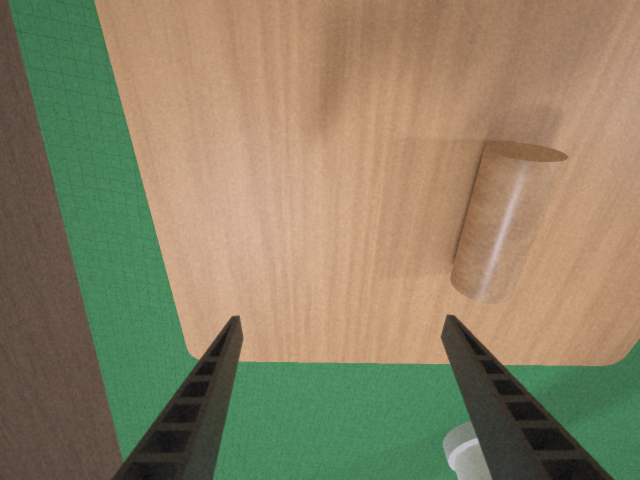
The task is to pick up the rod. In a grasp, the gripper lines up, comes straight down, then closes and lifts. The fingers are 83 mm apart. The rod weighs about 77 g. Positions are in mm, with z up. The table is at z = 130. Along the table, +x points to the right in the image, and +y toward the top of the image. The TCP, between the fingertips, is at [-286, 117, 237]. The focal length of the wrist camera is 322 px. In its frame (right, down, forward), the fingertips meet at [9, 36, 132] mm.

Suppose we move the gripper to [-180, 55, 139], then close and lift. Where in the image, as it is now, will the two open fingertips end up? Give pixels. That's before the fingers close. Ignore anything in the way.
[415, 289] and [522, 289]

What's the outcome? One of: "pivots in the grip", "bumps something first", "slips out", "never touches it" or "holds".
never touches it
